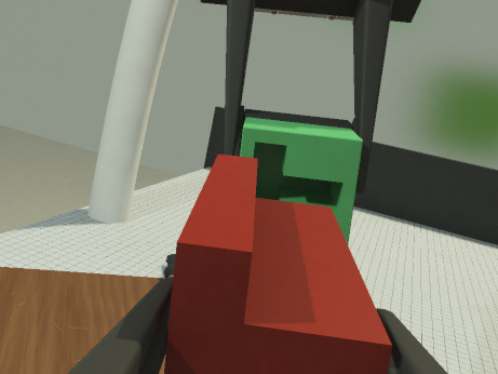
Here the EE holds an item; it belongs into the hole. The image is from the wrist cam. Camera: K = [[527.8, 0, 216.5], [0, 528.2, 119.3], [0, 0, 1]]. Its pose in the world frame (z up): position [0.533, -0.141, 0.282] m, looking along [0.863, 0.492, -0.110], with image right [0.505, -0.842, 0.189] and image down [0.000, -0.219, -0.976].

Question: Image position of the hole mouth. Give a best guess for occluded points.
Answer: (295, 191)

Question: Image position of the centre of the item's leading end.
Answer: (269, 217)

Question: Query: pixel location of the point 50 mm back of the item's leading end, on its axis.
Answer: (272, 283)

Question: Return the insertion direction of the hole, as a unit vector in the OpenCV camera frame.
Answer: [0.09, -0.13, 0.99]

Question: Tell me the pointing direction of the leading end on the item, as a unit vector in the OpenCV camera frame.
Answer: [0.09, -0.12, 0.99]

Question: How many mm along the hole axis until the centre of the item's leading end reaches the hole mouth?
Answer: 52 mm

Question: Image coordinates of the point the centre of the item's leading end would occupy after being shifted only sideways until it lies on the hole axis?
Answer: (303, 234)

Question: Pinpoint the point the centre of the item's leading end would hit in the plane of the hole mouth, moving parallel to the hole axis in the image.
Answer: (269, 179)

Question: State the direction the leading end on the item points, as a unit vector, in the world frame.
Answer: [0.90, 0.44, 0.02]

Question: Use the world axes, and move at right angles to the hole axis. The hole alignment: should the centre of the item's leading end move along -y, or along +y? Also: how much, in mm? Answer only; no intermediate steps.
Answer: -y, 10 mm

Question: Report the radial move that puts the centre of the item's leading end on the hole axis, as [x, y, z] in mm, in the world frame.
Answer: [5.2, -10.5, -3.0]

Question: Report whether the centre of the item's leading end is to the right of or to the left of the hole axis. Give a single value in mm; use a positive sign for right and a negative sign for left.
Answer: -11

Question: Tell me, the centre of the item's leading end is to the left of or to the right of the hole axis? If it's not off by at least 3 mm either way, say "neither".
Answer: left

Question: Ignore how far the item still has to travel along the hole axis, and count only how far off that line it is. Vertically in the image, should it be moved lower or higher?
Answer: Lower

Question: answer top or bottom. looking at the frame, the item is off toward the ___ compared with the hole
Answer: top

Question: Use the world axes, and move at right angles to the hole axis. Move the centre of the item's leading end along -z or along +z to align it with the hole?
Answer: -z
